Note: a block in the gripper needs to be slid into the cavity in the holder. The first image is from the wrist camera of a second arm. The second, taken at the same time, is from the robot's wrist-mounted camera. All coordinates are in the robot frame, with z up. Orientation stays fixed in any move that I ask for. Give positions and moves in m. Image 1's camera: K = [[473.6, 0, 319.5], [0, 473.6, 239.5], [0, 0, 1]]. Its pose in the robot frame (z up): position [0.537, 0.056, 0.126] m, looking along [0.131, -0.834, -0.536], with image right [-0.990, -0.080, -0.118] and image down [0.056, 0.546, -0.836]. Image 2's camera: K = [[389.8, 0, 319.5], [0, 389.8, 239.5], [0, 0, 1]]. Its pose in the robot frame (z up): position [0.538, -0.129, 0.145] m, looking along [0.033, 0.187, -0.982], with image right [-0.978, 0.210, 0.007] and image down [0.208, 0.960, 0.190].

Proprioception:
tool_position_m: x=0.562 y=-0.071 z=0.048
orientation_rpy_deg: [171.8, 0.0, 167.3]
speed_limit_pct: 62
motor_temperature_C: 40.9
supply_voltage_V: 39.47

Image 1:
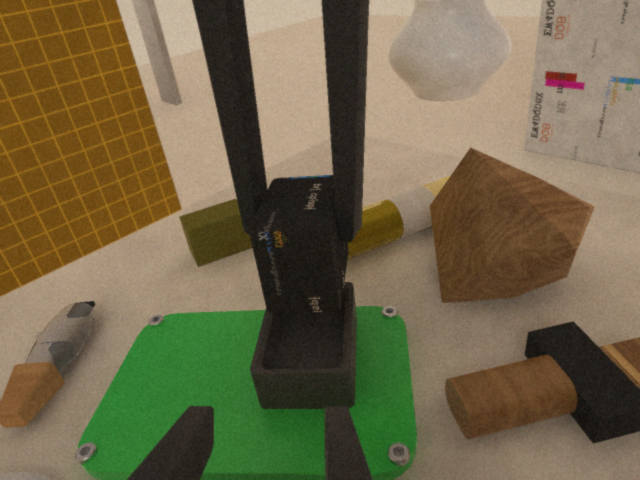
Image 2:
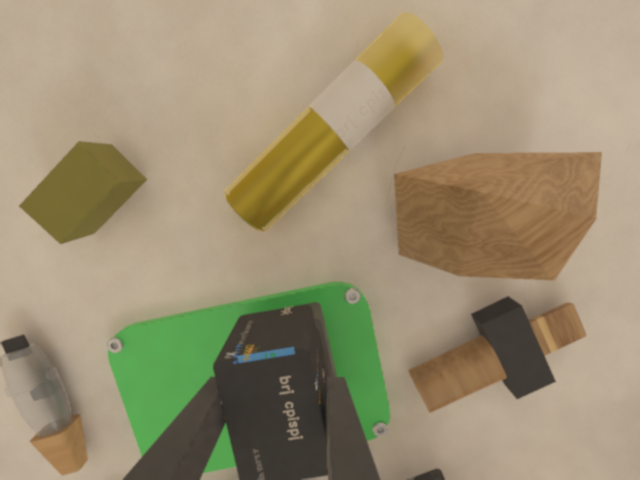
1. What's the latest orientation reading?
[171.8, 0.0, 167.3]
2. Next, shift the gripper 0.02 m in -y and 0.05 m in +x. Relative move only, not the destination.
x=0.050 y=-0.020 z=0.000
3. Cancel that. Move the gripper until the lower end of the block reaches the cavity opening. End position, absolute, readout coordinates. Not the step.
x=0.563 y=-0.059 z=0.039
